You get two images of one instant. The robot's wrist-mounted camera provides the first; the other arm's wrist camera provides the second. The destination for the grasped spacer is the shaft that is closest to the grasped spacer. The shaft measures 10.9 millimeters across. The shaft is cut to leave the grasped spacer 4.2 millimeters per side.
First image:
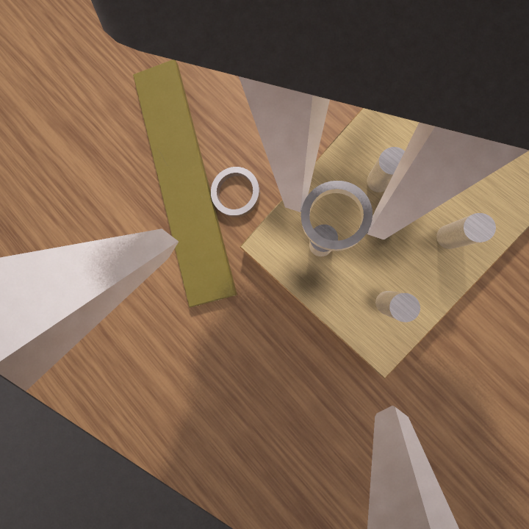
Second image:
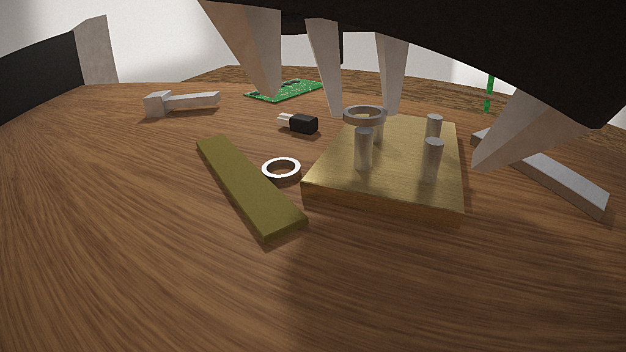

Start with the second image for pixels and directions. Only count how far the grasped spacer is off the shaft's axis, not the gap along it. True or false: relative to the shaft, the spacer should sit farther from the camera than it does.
False
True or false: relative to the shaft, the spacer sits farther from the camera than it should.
True
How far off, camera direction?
8.3 mm too far from the camera.
